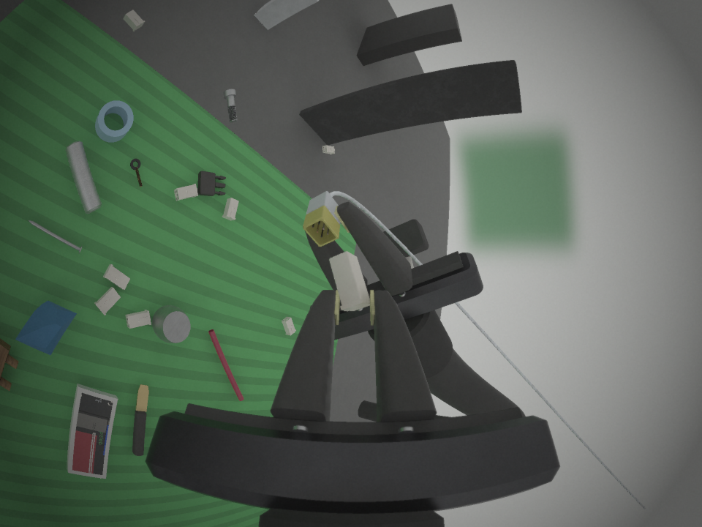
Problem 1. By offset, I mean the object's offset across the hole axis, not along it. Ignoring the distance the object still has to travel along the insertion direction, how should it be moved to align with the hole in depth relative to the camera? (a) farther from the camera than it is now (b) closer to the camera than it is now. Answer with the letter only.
b
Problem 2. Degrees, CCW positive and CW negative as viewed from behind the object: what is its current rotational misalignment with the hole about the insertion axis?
-5°
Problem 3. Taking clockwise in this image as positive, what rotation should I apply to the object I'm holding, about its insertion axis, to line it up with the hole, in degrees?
-5°
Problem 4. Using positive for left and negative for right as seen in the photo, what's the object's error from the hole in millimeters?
-13.6 mm
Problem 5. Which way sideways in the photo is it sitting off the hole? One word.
right
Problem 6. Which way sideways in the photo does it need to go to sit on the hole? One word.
left
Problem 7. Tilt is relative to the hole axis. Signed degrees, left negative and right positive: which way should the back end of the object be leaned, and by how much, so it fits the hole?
-21°
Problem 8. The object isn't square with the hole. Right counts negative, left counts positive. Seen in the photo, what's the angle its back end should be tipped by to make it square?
21°
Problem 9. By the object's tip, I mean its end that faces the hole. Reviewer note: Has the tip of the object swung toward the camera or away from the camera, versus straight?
The tip has swung 25° toward the camera.
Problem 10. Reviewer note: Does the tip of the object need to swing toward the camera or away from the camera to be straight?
The tip needs to swing 25° away from the camera.
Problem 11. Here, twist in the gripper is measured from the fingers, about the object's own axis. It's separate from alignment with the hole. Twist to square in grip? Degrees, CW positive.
+22°
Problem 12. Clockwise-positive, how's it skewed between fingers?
-22°
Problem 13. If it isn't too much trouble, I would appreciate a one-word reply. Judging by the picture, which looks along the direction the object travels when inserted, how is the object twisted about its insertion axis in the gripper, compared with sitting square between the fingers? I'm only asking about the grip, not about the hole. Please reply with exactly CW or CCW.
CCW
